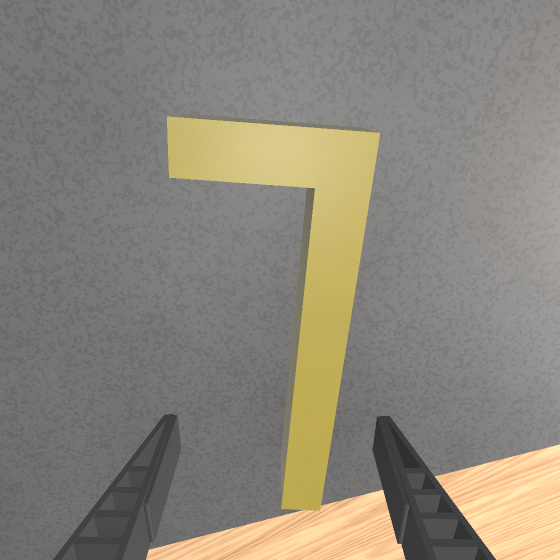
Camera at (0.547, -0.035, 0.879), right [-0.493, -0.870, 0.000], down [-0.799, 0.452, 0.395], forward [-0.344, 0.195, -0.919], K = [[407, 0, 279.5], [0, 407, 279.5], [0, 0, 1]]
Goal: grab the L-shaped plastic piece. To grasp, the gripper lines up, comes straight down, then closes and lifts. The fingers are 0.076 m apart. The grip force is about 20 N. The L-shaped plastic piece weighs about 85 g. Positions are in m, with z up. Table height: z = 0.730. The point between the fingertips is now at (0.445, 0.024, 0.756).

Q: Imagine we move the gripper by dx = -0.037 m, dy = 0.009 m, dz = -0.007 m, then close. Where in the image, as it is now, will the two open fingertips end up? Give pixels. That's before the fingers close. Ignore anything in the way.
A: (215, 484) and (387, 485)

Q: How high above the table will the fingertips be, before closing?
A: 0.019 m

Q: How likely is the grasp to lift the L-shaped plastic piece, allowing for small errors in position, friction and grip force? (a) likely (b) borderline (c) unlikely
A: a

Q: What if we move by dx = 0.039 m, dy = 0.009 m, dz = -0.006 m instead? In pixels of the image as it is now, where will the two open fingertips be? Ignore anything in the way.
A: (102, 360) and (305, 362)
